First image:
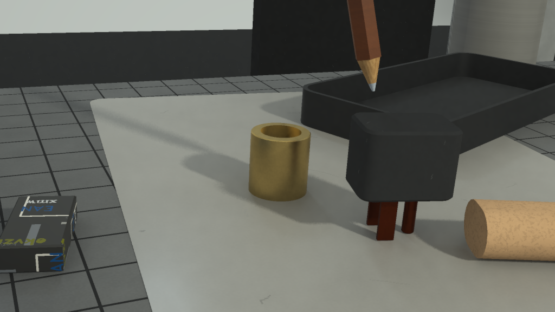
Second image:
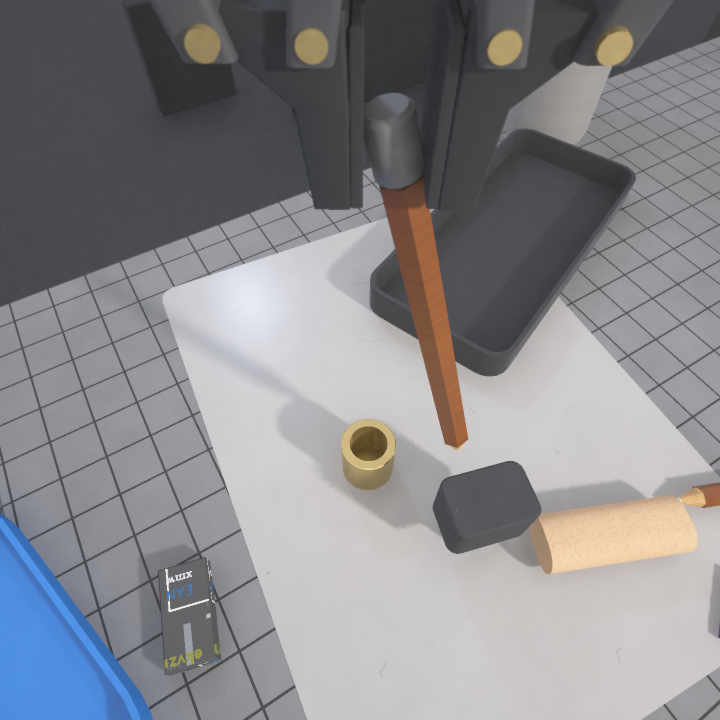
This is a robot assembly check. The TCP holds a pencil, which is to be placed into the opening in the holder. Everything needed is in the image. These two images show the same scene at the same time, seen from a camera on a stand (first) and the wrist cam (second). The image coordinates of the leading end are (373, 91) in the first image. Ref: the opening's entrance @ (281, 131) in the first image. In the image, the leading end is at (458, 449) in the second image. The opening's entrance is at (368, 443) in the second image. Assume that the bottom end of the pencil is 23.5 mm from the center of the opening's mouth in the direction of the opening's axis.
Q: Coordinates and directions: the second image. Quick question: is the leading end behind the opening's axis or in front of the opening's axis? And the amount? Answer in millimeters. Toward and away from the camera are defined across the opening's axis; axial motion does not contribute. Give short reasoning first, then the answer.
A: The second image: leading end at (458, 449), opening at (368, 443)
The first image: leading end at (373, 91), opening at (281, 131)
Let g be the gap along the axis, d the offset away from the second image's camera, and s the offset to the right in the second image
s ≈ 37.5 mm
In the second image it looks -1.0 mm out along the axis: 0.42 g + 0.89 d - 0.17 s = -1.0
In the first image it looks 17.4 mm out along the axis: 0.95 g + 0.29 d - 0.1 s = 17.4
Solving: g = 23.9 mm, d = -5.2 mm
So: 5.2 mm in front
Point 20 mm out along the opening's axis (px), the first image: (283, 84)
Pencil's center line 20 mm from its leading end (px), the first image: (365, 38)
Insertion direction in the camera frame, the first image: [-0.05, 0.94, 0.33]
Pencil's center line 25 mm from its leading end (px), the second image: (452, 421)
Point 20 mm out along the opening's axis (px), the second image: (369, 423)
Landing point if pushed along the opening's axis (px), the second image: (449, 471)
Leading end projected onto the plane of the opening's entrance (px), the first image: (367, 149)
